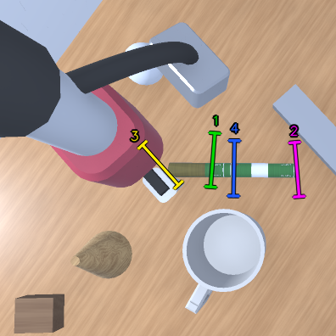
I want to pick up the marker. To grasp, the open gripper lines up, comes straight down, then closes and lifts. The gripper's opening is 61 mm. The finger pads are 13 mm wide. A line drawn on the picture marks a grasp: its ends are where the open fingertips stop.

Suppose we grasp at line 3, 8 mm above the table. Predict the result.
A finger catches its edge, and pushes it aside.
